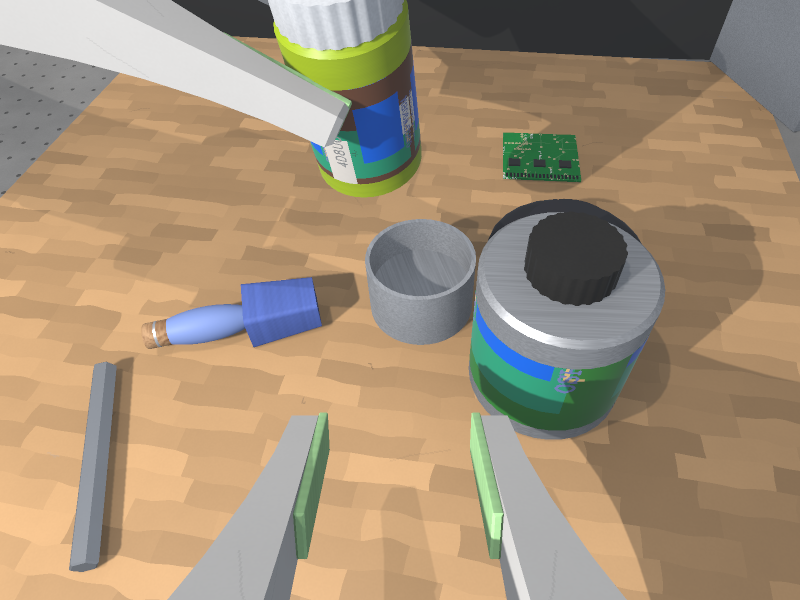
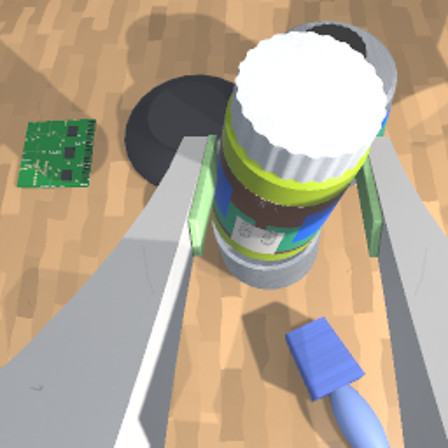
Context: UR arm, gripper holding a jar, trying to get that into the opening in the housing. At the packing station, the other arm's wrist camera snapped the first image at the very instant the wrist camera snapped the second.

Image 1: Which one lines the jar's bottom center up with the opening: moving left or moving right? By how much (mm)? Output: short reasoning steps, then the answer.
Bottom at (370, 160), opening at (420, 256)
Gap along the axis ≈ 48.2 mm
Pushed straight in, it lands at (380, 254)
Its miss has a component of 40.0 px left
Scale that way ≈ 2.38 px/mm
Offset = 40.0 / 2.38 = 16.8 mm
Answer: right, 16.8 mm

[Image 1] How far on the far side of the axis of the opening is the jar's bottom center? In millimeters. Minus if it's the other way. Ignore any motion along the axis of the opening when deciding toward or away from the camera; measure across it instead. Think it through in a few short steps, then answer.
Image 1: bottom at (370, 160), opening at (420, 256)
Image 2: bottom at (265, 210), opening at (267, 219)
Let g be the gap along the axis, d the offset away from image 1's camera, and s the offset to the right in image 1
s ≈ -16.8 mm
In image 1 it looks 34.7 mm out along the axis: 0.69 g + 0.72 d + 0.04 s = 34.7
In image 2 it looks -0.2 mm across the axis (right is positive): -0.99 d - 0.17 s = -0.2
Solving: g = 48.0 mm, d = 3.1 mm
Answer: 3.1

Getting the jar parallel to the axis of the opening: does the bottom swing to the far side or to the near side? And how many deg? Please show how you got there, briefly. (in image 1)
Bottom at (370, 160)
50 mm back along its center line: (345, 36)
If it were straight, that would be at (356, 18)
The difference has a component of 14.1 px to the near side
At about 1.63 px/mm, that's 14.1 / 1.63 = 8.7 mm
Its tail end leans asin(8.7 / 50) = 10° that way, so its bottom points to the far side
Answer: near side, 10 deg

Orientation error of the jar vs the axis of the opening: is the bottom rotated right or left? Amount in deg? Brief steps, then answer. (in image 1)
Bottom at (370, 160)
50 mm back along its center line: (345, 36)
If it were straight, that would be at (356, 18)
The difference has a component of 11.8 px left
At about 3.51 px/mm, that's 11.8 / 3.51 = 3.4 mm
Its tail end leans asin(3.4 / 50) = 4° that way, so its bottom points right
Answer: right, 4 deg
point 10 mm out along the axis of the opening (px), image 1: (420, 239)
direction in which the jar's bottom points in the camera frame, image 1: [0.09, 0.49, 0.86]
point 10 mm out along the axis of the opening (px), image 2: (266, 209)
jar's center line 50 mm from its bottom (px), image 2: (294, 136)
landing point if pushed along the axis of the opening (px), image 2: (270, 256)

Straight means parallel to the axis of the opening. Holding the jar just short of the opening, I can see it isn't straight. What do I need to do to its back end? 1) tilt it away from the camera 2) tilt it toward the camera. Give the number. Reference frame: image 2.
1

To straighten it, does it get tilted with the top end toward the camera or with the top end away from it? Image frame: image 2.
Top away
